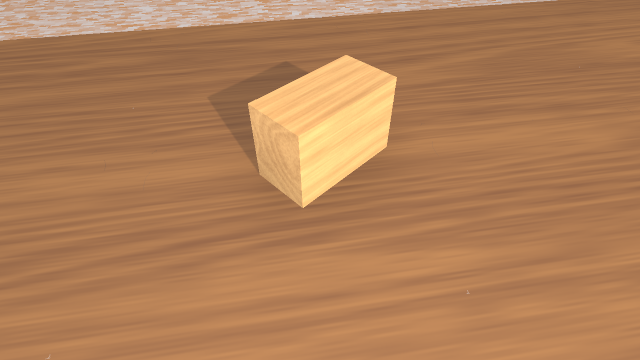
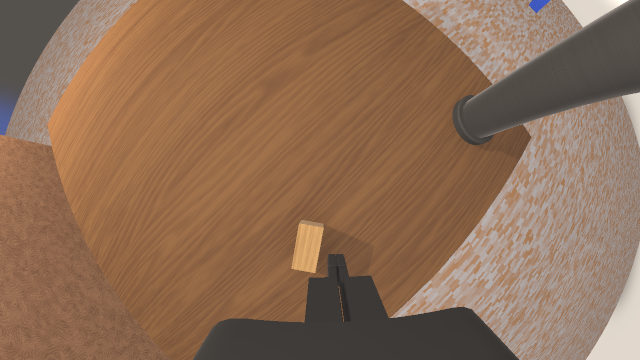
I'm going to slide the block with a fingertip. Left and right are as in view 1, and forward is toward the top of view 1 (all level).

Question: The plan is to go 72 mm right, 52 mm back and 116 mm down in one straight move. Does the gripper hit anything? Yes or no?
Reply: No
